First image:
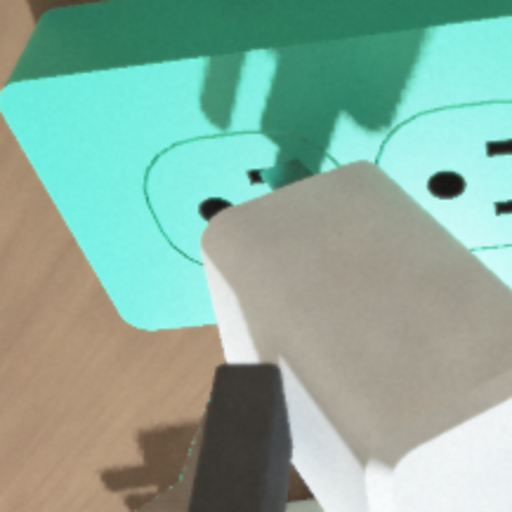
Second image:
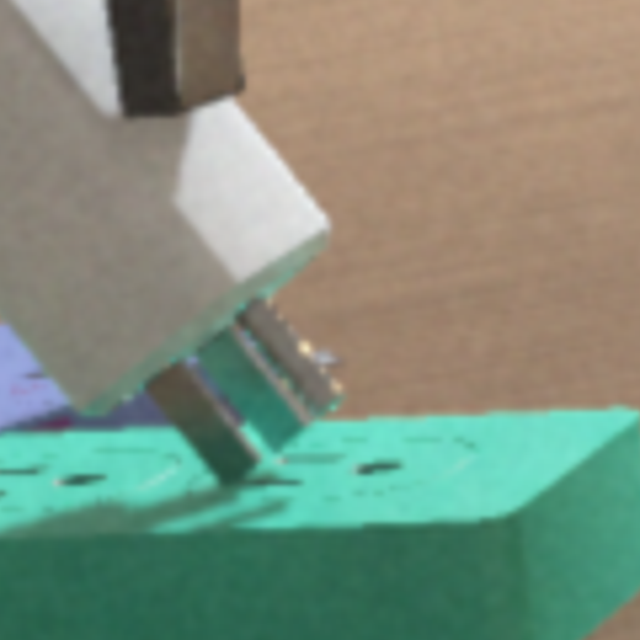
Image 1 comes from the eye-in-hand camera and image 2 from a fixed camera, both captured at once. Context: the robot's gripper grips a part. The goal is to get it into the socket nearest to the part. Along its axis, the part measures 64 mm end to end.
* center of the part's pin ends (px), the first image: [254, 210]
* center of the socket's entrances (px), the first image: [252, 207]
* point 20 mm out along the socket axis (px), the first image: [235, 298]
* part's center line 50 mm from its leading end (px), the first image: [425, 413]
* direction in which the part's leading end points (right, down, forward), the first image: [-0.54, -0.53, 0.66]
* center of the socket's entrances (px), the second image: [331, 469]
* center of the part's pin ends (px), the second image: [298, 435]
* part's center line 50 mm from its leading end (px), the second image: [30, 99]
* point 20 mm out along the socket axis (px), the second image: [310, 304]
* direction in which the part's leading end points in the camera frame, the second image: [0.61, 0.78, 0.11]
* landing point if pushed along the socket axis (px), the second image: [304, 477]
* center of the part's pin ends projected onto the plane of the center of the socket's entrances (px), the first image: [258, 189]
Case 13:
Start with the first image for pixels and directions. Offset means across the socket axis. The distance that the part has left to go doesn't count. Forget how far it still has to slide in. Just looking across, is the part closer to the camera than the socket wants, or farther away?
closer
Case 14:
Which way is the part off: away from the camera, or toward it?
toward
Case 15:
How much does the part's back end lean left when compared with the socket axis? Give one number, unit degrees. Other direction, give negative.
-30
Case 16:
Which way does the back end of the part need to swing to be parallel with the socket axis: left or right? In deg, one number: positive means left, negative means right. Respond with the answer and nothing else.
30
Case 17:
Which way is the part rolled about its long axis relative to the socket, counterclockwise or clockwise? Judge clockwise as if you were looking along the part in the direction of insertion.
clockwise
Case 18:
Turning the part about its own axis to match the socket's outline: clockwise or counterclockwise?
counterclockwise
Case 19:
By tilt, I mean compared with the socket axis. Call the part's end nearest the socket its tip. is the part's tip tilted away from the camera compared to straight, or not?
yes
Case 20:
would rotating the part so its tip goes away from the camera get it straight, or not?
no
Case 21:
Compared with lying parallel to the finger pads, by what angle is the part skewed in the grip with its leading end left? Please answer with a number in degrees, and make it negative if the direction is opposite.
33
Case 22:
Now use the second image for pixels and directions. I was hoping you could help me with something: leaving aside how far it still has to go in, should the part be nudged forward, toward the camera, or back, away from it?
back
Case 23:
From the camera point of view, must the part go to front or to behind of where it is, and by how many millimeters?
To behind, 2.6 mm
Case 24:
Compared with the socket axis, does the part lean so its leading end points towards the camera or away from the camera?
towards
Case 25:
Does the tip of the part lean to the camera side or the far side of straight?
It leans to the camera side, by 13°.
